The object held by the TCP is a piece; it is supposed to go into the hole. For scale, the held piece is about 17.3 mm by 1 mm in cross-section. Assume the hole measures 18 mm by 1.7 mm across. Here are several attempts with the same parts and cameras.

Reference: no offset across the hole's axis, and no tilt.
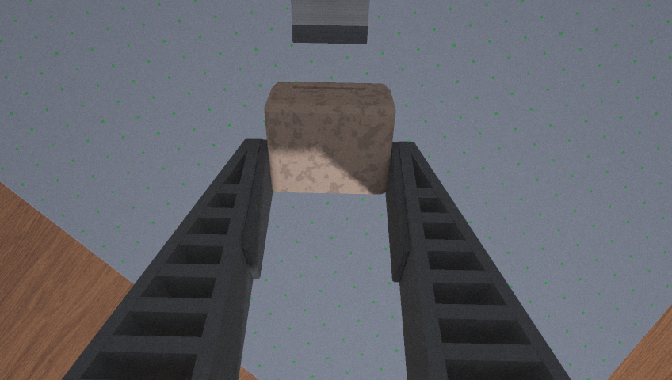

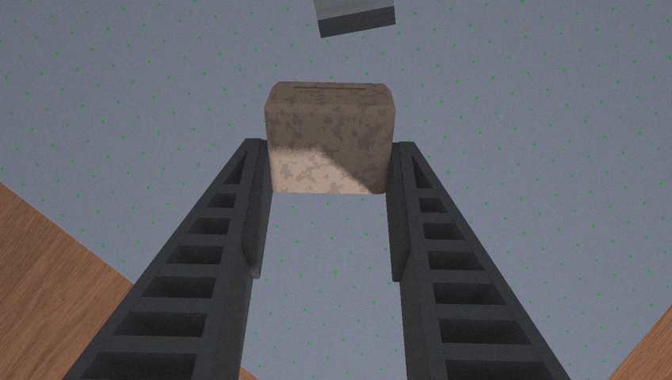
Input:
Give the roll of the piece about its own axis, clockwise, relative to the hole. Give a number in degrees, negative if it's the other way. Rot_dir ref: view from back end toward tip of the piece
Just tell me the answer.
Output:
-0.7
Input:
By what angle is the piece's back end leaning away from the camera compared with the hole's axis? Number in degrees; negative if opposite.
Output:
-1.0
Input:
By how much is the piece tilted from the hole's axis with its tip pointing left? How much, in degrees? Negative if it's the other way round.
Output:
-11.2
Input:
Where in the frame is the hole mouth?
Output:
[329, 87]

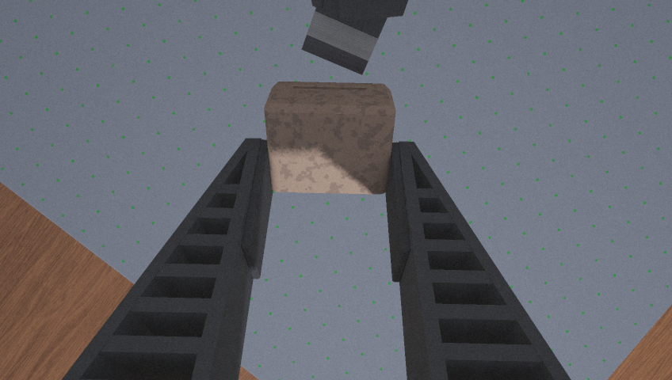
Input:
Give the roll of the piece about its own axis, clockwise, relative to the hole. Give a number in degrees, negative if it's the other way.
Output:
2.3
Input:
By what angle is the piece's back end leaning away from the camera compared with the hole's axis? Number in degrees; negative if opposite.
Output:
3.2
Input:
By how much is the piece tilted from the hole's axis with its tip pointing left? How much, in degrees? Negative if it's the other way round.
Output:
21.0
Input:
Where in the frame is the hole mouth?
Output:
[329, 87]

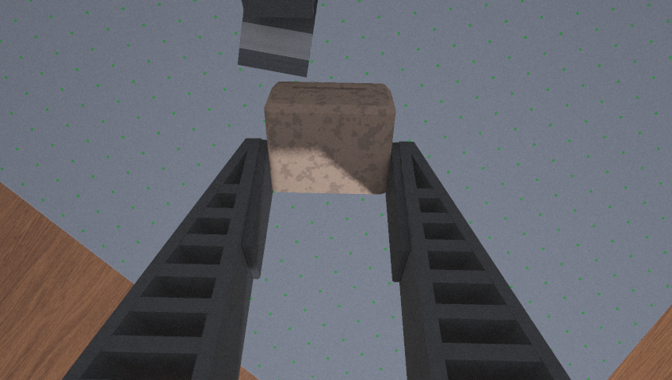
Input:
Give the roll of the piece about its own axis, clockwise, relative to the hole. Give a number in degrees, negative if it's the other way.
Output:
8.7
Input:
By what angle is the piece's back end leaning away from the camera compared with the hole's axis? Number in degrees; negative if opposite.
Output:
18.0
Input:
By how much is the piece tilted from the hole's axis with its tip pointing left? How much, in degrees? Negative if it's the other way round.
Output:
10.5
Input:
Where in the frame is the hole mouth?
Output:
[329, 87]

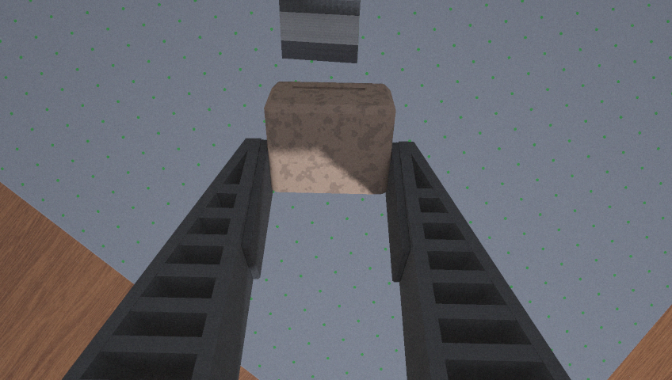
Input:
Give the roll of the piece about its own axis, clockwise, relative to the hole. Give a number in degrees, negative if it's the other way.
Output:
8.4
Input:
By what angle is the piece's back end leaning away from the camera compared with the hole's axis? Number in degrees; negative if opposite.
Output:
0.0
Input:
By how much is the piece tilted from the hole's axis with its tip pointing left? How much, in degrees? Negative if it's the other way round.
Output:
0.0
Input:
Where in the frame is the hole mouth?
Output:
[329, 87]

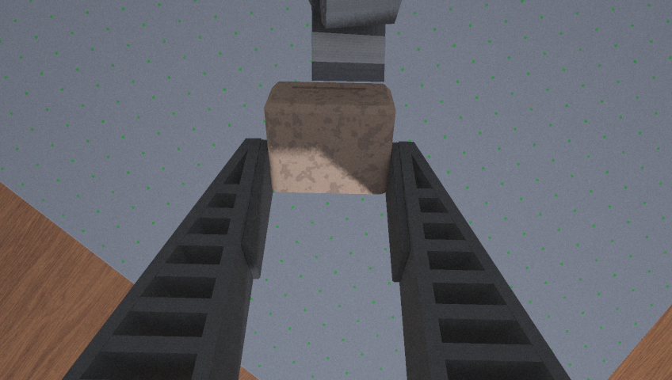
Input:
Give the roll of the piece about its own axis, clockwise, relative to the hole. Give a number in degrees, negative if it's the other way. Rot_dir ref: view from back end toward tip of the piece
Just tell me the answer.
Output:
-21.0
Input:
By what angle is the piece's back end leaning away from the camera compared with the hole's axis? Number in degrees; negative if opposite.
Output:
21.8
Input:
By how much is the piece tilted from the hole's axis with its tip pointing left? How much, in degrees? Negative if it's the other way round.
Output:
-1.0
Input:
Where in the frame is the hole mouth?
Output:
[329, 87]

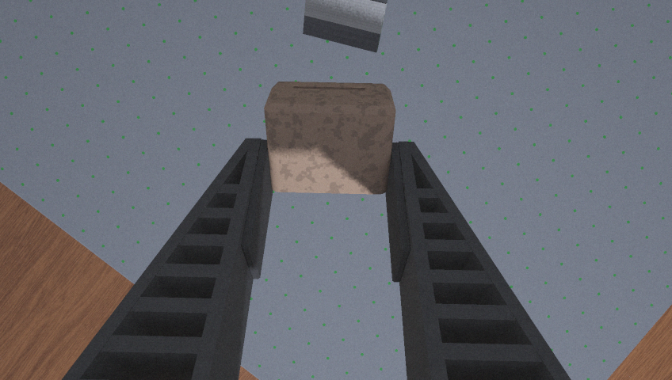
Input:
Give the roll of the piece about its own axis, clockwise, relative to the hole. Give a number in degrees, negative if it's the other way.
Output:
18.5
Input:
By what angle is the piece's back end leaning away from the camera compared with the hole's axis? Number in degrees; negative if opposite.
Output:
-4.1
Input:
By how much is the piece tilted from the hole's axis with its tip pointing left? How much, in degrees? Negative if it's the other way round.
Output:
6.6
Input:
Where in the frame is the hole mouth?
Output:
[329, 87]

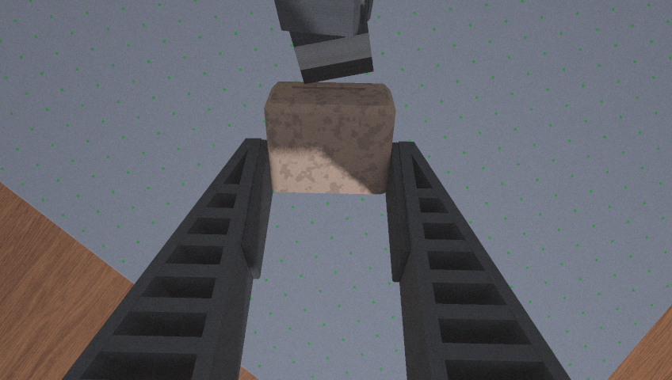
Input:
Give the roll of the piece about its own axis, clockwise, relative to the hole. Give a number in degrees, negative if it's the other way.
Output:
-1.6
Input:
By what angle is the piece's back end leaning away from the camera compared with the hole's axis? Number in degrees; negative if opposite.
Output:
-13.8
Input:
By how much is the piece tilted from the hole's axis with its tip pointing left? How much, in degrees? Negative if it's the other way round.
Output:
-11.6
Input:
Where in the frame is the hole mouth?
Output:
[329, 87]
